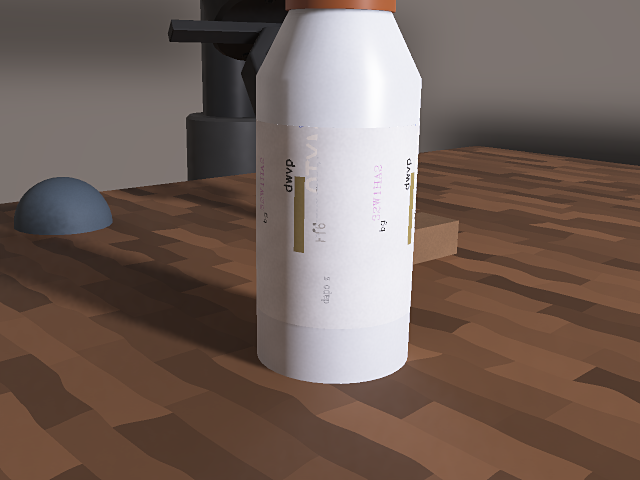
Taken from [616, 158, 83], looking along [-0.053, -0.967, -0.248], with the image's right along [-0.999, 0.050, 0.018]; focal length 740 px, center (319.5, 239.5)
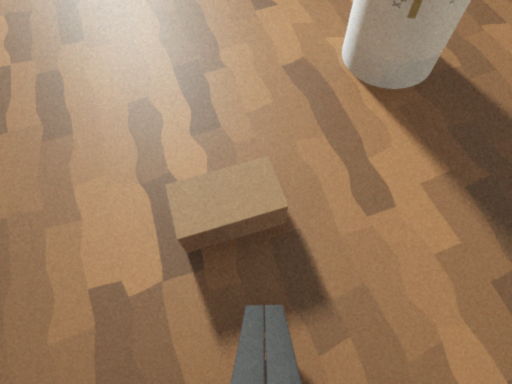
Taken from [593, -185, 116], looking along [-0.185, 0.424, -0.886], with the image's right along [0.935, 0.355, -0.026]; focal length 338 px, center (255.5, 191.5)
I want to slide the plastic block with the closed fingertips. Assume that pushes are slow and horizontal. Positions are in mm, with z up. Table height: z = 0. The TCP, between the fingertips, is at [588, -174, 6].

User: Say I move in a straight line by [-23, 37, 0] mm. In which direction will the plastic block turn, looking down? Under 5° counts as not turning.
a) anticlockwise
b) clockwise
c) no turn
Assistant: a

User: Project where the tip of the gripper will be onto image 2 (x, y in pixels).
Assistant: [240, 199]
